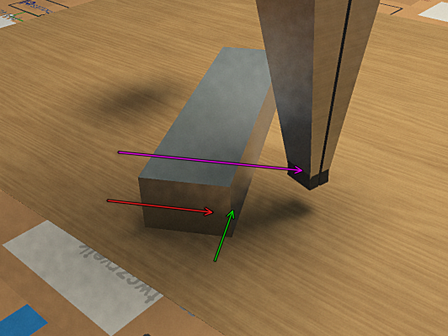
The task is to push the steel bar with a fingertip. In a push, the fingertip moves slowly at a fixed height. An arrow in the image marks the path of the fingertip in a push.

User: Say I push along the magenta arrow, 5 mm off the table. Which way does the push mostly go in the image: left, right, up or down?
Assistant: right

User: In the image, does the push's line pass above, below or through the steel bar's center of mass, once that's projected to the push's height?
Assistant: Below it

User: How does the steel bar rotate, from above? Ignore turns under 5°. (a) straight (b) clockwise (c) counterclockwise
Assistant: c
